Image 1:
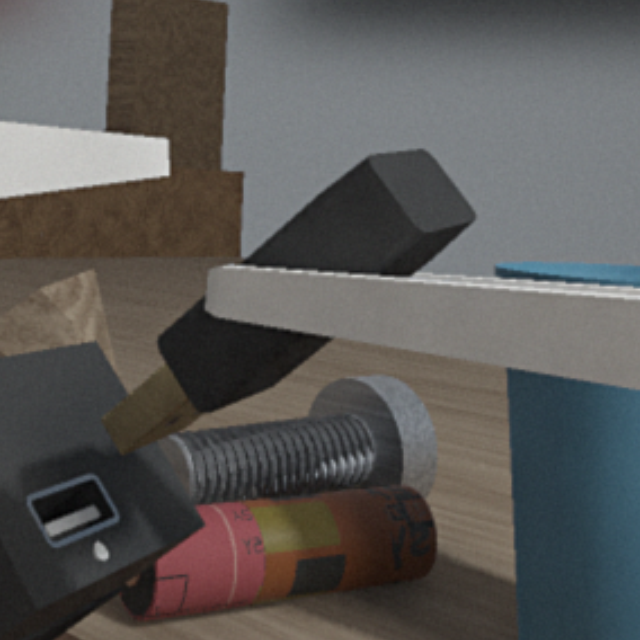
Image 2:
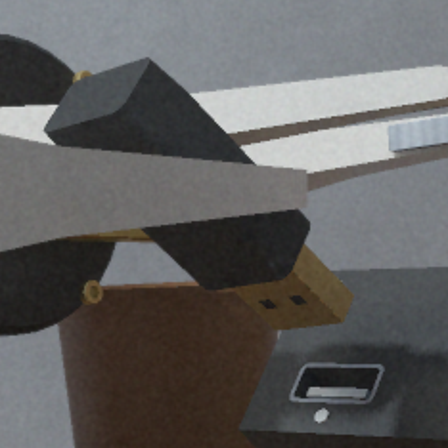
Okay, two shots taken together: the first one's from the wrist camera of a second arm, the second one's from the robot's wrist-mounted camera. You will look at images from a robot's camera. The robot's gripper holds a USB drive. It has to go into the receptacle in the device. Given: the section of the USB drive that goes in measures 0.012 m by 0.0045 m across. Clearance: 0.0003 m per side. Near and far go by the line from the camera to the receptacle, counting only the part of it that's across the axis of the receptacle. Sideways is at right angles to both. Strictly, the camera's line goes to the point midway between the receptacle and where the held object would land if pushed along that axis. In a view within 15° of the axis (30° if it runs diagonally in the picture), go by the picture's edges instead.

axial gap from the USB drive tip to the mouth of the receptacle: 11.6 mm

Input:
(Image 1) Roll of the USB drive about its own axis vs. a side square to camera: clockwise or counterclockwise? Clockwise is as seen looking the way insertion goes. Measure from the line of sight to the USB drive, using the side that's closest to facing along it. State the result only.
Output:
clockwise
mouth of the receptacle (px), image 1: (74, 509)
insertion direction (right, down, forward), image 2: [0.44, 0.66, 0.61]
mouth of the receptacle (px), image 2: (336, 383)

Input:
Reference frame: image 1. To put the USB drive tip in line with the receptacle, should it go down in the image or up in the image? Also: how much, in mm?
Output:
down, 2.6 mm

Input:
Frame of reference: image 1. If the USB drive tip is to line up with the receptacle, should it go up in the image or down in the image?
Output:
down
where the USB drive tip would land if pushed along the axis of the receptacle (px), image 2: (356, 364)
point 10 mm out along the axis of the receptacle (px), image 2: (300, 340)
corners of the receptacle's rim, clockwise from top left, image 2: (305, 367), (381, 368), (368, 400), (292, 397)
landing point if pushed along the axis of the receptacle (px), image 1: (71, 481)
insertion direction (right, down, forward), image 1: [-0.71, 0.62, 0.33]
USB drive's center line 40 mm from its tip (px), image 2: (109, 108)
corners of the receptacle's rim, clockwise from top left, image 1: (29, 501), (94, 477), (116, 516), (52, 543)
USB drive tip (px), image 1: (143, 424)

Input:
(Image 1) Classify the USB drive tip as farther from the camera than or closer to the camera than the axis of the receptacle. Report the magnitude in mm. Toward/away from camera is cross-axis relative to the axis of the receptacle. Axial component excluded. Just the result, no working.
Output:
farther, 2.6 mm

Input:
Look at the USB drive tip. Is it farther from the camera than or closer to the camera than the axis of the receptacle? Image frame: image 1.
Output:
farther
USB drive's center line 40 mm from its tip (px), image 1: (407, 203)
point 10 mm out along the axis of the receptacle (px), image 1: (137, 460)
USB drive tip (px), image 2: (315, 314)

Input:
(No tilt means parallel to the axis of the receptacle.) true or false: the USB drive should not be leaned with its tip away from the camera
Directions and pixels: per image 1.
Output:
true

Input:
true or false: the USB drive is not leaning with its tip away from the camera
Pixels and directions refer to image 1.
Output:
false
